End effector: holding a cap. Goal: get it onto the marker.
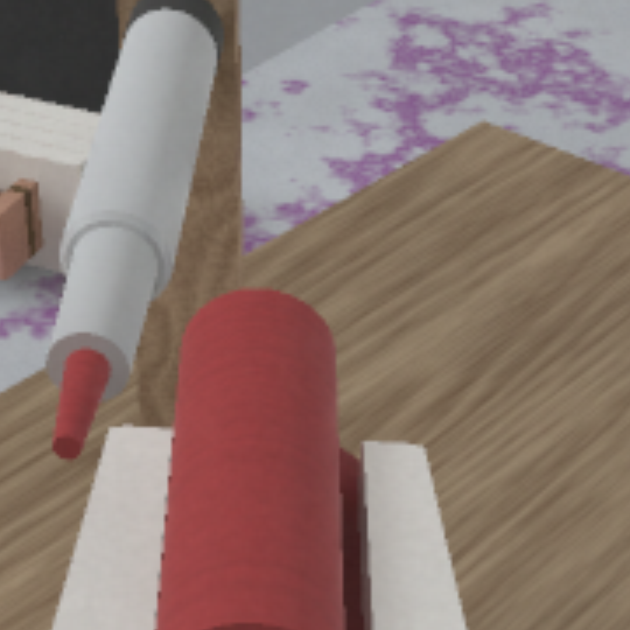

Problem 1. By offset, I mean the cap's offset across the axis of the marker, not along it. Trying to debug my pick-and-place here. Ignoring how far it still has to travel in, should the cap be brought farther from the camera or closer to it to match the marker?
Farther
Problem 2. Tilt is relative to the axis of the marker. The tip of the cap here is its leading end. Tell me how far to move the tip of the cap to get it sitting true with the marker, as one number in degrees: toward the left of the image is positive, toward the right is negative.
-3°
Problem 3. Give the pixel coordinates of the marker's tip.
[67, 447]
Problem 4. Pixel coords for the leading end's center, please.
[258, 352]
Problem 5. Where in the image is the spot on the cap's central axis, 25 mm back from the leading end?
[251, 593]
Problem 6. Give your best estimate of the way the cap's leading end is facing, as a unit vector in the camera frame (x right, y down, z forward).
[-0.08, -0.63, 0.77]
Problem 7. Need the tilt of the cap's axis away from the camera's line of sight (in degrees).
32 degrees
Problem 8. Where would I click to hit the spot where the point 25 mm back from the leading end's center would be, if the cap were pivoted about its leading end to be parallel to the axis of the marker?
[226, 593]
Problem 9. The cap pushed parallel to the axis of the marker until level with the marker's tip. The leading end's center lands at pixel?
[268, 279]
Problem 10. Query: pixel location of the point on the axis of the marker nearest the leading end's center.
[46, 526]
